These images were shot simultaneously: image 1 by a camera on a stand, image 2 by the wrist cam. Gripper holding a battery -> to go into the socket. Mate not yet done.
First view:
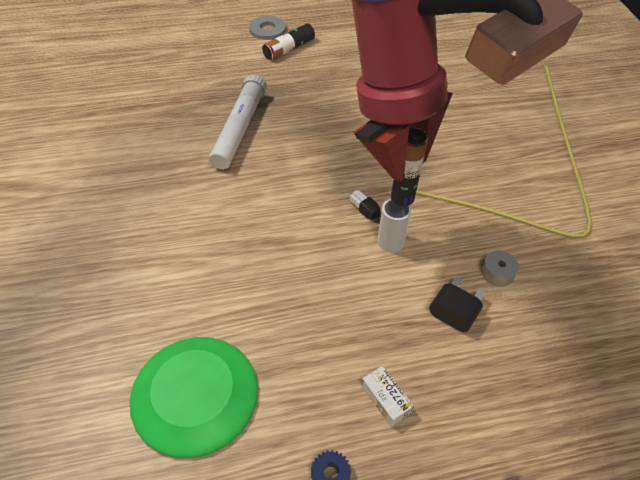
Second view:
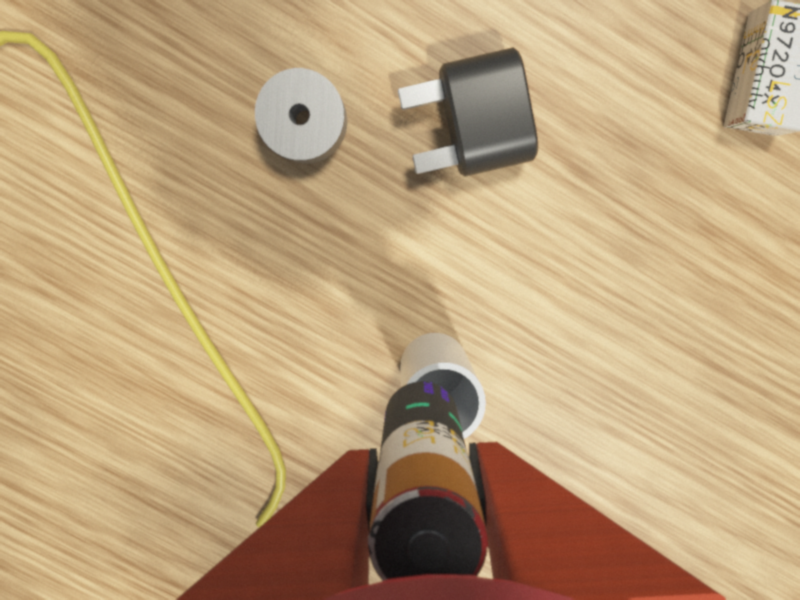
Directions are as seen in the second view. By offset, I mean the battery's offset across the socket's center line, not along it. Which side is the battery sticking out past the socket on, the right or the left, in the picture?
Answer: left
